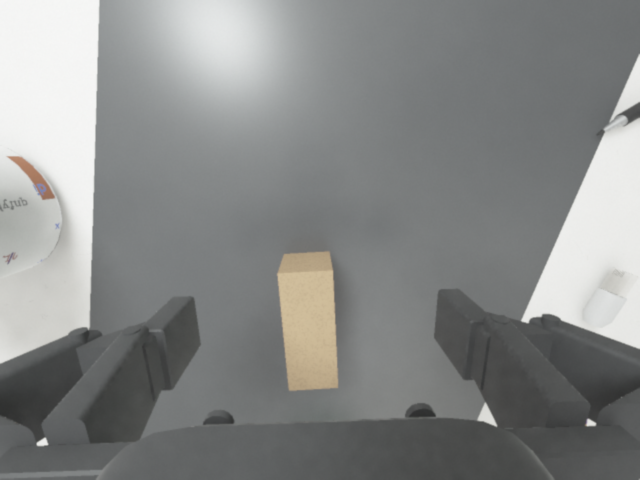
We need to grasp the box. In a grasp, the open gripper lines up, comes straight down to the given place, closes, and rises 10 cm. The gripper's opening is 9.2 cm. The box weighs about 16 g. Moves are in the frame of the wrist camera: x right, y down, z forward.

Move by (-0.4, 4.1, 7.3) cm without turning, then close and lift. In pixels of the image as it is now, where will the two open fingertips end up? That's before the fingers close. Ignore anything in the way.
(241, 353) and (384, 349)

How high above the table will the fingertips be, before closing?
0.9 cm

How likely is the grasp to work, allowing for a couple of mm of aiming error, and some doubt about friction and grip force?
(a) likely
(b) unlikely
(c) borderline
a
